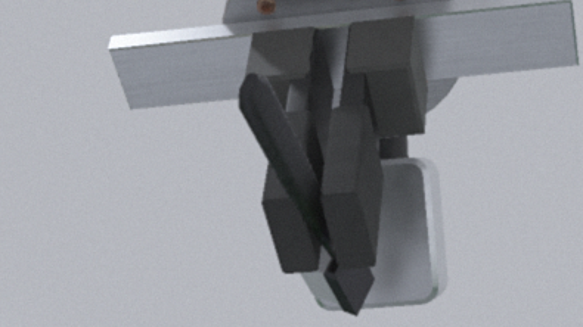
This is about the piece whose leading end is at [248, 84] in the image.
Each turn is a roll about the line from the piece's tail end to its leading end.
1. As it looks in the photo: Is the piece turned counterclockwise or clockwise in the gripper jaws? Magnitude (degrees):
Clockwise, 25 degrees
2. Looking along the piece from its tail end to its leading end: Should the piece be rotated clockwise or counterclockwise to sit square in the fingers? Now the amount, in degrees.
Clockwise, 25 degrees
